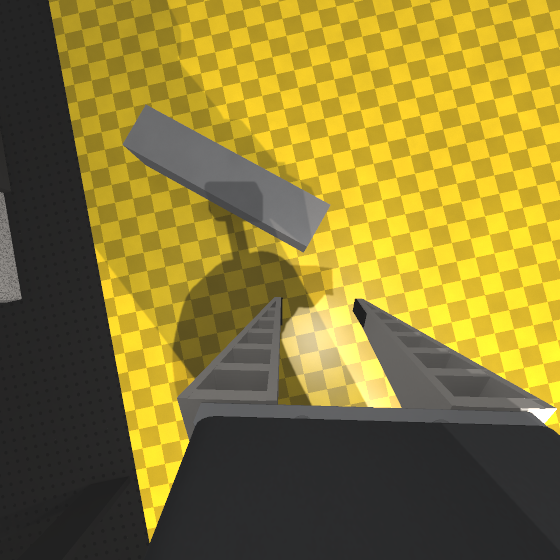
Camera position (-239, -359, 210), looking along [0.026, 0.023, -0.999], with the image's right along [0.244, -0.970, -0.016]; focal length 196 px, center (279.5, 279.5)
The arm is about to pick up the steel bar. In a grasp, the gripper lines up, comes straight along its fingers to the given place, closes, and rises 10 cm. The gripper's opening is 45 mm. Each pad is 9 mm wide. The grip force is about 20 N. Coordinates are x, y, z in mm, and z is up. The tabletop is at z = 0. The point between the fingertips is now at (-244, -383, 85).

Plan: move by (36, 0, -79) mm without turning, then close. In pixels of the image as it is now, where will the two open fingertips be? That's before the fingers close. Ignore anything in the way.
(290, 263) and (334, 264)

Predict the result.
The fingers miss it, and close on air.

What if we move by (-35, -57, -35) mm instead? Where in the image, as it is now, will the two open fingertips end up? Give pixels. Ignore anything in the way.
(340, 359) and (397, 360)

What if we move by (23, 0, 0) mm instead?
(291, 269) and (361, 270)

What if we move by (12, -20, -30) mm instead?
(311, 291) and (368, 292)

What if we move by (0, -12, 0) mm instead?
(301, 308) and (372, 309)

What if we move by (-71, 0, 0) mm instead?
(255, 413) and (326, 415)

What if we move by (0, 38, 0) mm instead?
(225, 288) and (295, 290)

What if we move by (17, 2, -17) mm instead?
(285, 277) and (347, 278)
